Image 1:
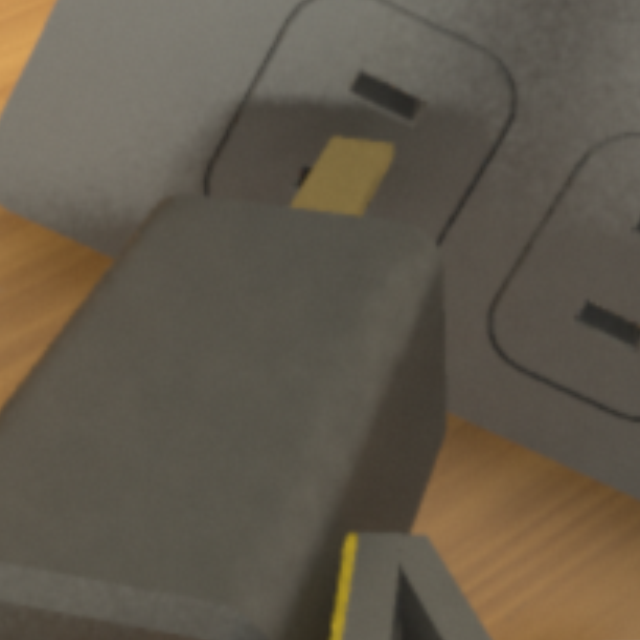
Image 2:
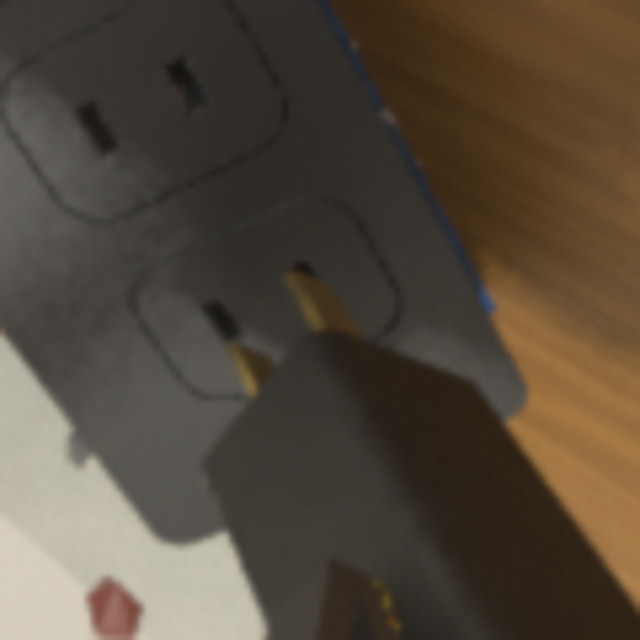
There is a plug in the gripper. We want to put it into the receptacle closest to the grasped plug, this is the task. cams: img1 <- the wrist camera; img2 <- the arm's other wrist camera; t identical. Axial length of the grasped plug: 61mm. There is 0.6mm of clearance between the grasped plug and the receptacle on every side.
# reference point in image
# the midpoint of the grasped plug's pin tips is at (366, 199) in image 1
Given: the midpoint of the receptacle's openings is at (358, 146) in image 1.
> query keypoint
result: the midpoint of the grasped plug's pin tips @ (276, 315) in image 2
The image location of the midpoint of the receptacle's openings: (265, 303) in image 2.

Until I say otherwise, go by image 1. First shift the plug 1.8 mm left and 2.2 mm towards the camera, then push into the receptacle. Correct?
Not yet. Tilt the plug's rear end 11° right and 5° towards the camera, pivoting on its leading end. Roll it 29° clockwise, as seen from its rear end. Then make that move, and slide it straight in.
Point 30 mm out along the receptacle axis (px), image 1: (323, 320)
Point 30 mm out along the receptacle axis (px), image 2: (309, 468)
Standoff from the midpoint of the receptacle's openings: 6.3 mm
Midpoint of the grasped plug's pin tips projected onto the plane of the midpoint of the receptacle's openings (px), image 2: (268, 286)
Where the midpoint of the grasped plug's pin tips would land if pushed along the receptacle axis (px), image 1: (372, 167)
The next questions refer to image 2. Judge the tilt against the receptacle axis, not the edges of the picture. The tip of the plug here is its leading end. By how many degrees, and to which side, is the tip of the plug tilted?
10° to the left
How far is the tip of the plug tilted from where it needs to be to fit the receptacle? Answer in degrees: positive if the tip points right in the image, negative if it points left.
-10°
